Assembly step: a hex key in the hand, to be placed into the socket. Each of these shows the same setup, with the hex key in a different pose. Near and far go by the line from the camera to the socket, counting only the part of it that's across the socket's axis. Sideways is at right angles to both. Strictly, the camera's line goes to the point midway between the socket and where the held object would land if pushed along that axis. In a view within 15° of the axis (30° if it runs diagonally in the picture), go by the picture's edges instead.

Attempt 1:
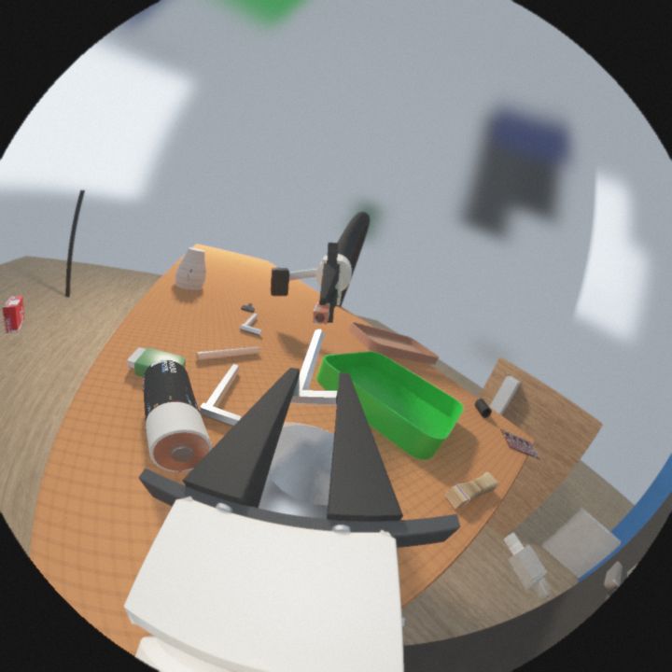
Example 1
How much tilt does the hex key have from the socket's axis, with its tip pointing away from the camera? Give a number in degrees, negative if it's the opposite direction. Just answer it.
-9

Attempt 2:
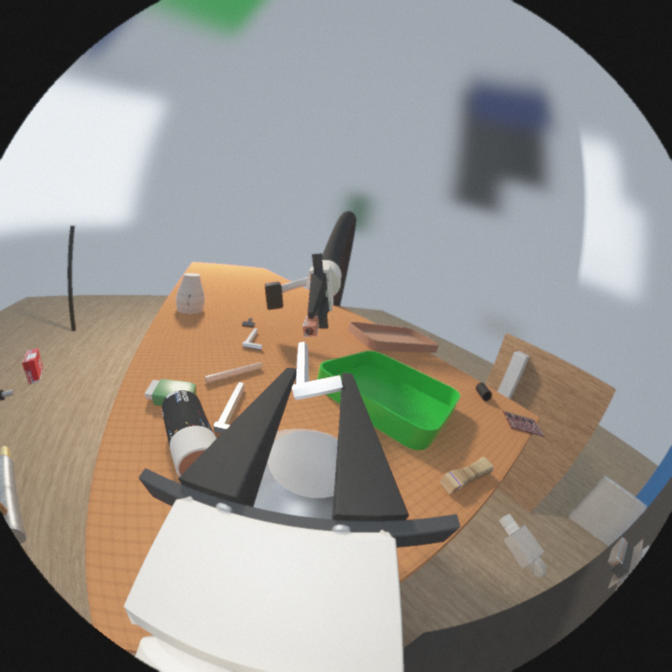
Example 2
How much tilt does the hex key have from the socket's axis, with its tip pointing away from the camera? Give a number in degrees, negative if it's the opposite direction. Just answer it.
10

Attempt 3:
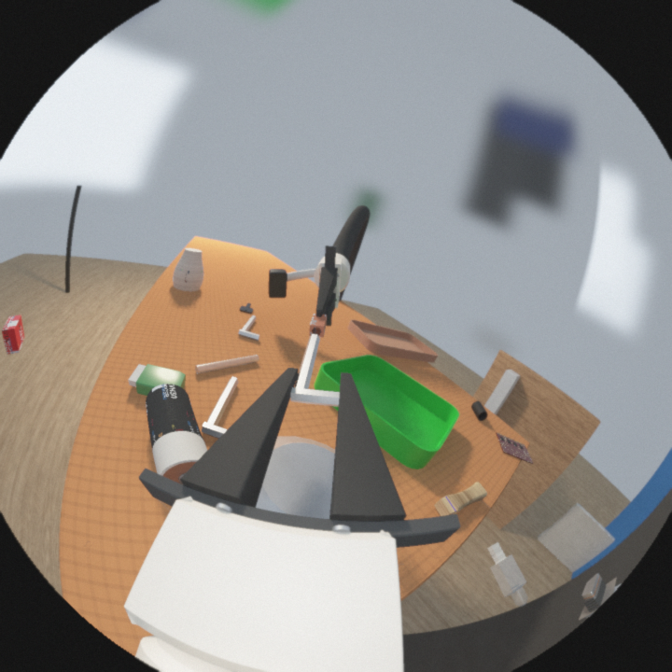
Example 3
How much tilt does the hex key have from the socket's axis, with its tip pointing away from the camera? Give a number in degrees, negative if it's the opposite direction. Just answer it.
0

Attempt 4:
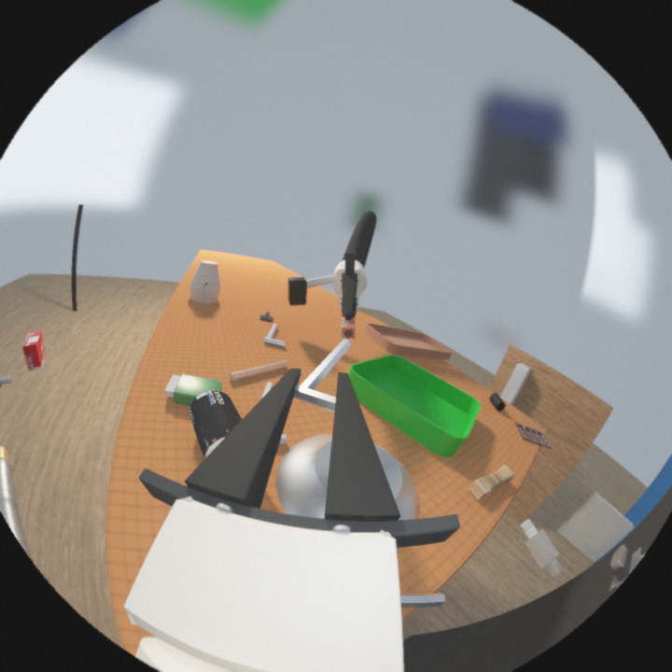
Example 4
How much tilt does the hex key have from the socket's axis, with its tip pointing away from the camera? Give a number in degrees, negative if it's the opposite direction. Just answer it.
1

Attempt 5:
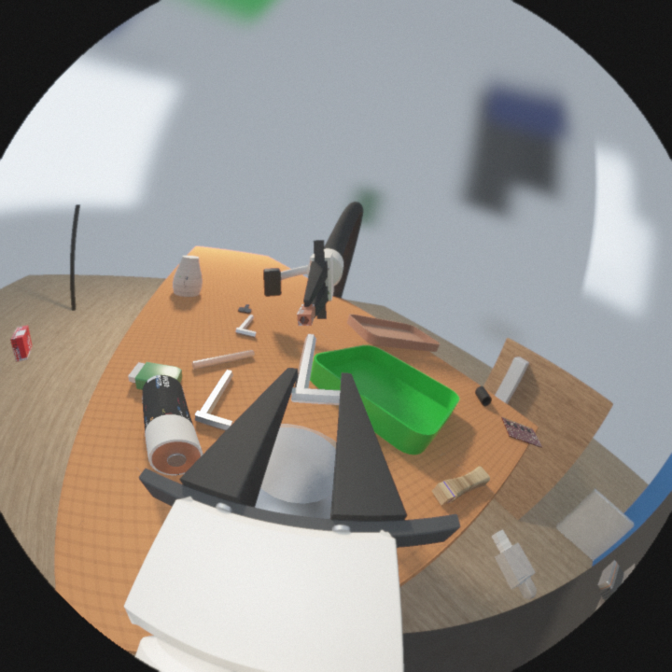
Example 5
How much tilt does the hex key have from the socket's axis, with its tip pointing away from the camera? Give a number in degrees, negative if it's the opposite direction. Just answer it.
1

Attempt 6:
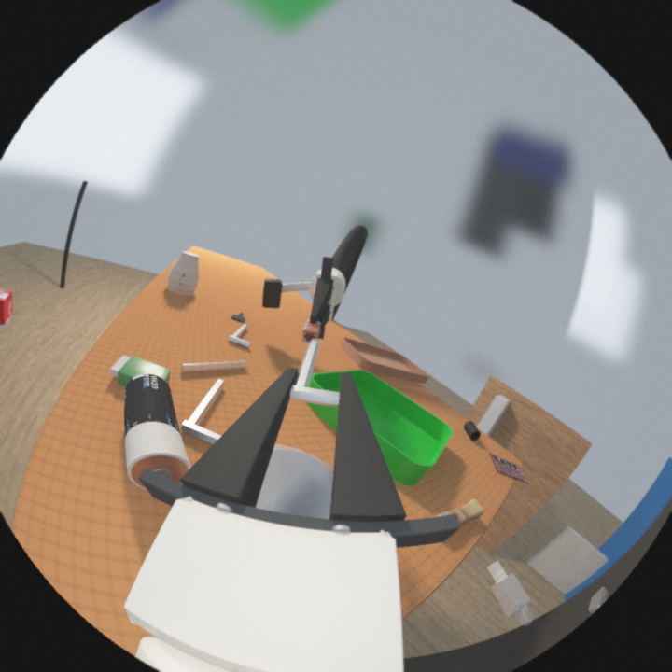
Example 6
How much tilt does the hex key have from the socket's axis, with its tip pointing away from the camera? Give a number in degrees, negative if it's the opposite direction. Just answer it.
-1
